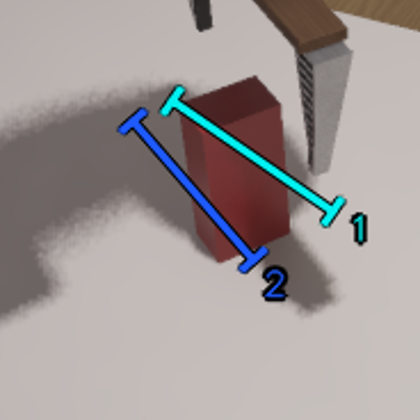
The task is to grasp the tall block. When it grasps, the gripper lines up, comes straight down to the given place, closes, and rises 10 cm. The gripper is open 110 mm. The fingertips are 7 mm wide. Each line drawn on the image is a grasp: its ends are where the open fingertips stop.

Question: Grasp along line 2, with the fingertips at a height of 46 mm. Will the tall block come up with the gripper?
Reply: No
